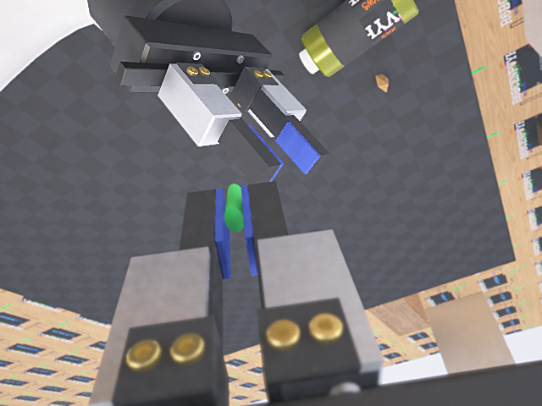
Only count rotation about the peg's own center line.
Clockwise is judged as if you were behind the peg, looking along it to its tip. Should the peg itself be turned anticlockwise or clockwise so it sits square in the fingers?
Clockwise
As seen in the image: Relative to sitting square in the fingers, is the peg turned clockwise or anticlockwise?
Anticlockwise
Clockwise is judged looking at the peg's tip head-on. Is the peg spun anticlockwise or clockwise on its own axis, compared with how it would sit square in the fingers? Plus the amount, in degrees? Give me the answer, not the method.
11 degrees clockwise
